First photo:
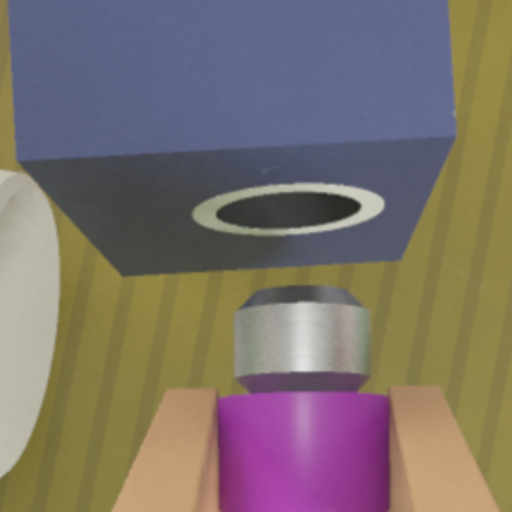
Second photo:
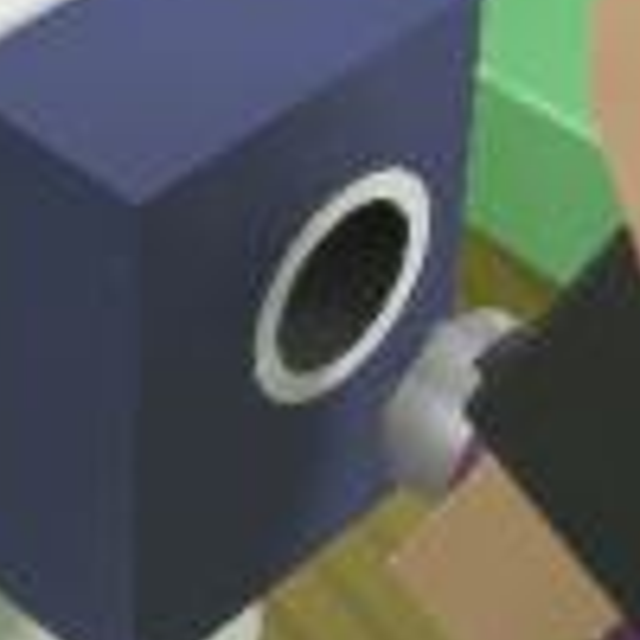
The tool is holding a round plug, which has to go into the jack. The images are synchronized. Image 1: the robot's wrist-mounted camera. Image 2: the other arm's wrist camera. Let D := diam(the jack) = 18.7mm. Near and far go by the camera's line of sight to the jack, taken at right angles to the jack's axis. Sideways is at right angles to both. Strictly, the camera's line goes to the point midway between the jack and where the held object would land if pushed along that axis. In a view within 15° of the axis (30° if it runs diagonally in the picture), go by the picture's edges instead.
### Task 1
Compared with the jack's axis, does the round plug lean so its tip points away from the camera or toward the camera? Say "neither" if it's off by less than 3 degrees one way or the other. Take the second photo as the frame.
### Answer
neither

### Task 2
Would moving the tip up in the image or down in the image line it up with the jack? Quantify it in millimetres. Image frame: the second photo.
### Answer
up, 3.1 mm

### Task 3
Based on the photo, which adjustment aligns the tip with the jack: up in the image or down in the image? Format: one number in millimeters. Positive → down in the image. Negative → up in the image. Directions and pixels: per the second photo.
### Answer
-3.1

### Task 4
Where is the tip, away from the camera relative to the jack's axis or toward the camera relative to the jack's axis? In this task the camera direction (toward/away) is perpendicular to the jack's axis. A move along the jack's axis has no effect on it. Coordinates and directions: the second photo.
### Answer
away

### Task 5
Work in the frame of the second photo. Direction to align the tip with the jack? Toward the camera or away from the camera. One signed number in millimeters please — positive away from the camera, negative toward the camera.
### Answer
-5.2
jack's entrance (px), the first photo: (288, 211)
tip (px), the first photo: (301, 293)
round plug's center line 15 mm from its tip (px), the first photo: (303, 406)
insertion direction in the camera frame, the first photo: [-0.06, -1.00, 0.03]
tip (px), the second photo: (425, 379)
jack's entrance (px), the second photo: (343, 287)
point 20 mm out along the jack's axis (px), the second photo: (512, 394)
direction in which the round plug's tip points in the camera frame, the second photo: [-0.68, -0.44, 0.59]
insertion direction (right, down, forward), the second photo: [-0.71, -0.42, 0.57]
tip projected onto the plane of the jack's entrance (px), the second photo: (348, 328)
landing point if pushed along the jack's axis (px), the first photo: (297, 222)

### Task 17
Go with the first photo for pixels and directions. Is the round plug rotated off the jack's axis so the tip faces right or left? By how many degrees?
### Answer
right, 3 degrees

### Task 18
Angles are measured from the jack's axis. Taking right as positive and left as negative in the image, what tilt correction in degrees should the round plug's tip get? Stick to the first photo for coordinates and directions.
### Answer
-3°

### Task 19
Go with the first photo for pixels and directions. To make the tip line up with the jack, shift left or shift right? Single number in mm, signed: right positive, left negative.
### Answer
-1.1

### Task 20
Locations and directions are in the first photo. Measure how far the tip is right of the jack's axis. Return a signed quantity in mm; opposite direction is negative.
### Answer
1.1
